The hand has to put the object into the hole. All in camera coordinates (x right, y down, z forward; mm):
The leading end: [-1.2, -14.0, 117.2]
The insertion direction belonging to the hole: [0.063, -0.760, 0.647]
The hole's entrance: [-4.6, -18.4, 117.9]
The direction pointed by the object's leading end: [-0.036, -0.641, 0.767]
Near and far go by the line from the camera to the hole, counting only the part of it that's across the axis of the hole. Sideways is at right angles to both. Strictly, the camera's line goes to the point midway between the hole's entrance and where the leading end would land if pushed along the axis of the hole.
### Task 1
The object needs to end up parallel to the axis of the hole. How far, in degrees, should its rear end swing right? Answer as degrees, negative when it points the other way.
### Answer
-5
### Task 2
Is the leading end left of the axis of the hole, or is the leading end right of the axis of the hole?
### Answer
Right
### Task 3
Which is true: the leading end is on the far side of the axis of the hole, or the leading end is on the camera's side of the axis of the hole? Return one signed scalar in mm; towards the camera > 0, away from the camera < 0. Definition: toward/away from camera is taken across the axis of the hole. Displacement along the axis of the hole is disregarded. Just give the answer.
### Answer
-1.9
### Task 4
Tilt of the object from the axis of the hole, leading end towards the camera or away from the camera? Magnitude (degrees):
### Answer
Away, 10 degrees
